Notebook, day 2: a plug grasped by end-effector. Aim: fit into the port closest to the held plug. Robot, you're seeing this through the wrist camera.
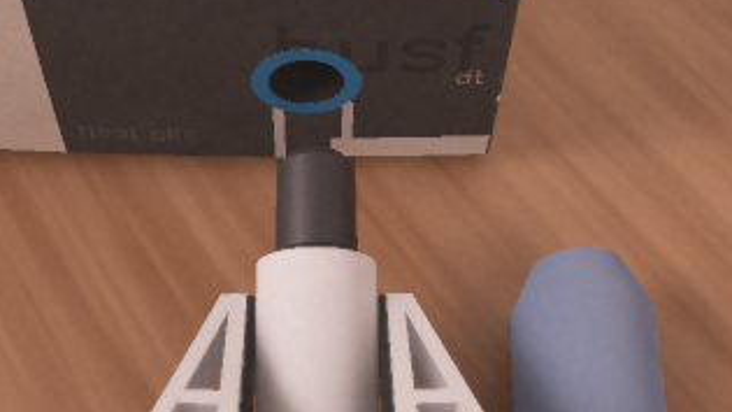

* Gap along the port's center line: 13 mm
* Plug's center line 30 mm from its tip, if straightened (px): (317, 388)
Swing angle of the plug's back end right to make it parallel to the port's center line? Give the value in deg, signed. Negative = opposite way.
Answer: 0
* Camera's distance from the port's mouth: 15.3 cm
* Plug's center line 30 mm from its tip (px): (317, 399)
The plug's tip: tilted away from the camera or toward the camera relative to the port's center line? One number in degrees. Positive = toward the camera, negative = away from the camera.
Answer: 8
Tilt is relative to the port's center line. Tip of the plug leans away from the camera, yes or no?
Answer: No
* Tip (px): (316, 157)
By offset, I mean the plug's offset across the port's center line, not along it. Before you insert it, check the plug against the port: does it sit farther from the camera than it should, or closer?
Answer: Closer
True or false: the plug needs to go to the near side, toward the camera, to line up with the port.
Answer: False
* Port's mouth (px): (306, 82)
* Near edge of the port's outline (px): (306, 59)
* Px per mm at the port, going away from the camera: 4.5
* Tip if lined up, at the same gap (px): (306, 169)
